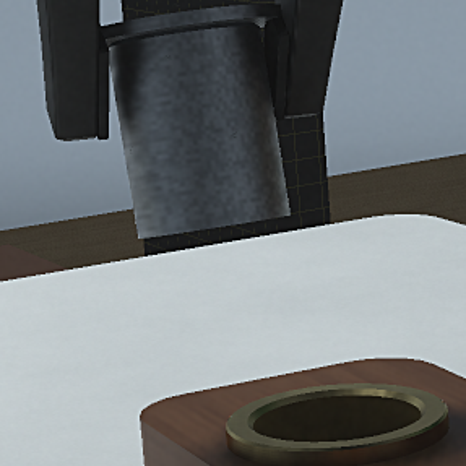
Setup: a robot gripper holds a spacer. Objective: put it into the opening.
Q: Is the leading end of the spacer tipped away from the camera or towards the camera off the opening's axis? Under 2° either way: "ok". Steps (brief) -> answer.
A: If it were straight, the spacer would be seen about 78° from end-on
It's seen about 89° from end-on
Its upper end leans 89 - 78 = 11° away from the camera, so its leading end points towards the camera
Answer: Towards
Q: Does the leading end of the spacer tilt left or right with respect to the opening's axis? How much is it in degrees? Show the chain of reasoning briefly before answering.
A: Leading end at [214, 226]
30 mm back along its center line: [183, 35]
If it were straight, that would be at [198, 34]
The difference has a component of 16.0 px left
At about 6.58 px/mm, that's 16.0 / 6.58 = 2.4 mm
Its upper end leans asin(2.4 / 30) = 5° that way, so its leading end points right
Answer: Right, 5°
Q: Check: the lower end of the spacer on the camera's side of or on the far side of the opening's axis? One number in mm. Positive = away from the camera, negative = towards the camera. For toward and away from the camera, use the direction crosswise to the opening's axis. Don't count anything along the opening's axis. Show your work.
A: Leading end at [214, 226], opening at [336, 414]
Gap along the axis ≈ 28.8 mm
Pushed straight in, it lands at [229, 403]
Its miss has a component of 19.6 px away from the camera
Scale that way ≈ 1.81 px/mm
Offset = 19.6 / 1.81 = 10.8 mm
Answer: 10.8
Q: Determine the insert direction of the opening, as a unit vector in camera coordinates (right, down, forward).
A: [0.05, 0.97, 0.24]
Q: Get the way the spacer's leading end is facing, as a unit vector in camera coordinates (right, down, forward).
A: [0.15, 0.99, 0.06]
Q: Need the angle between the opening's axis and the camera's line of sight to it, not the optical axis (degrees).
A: 73°
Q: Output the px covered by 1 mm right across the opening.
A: 6.5
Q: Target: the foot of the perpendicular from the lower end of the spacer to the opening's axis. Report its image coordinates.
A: [323, 233]
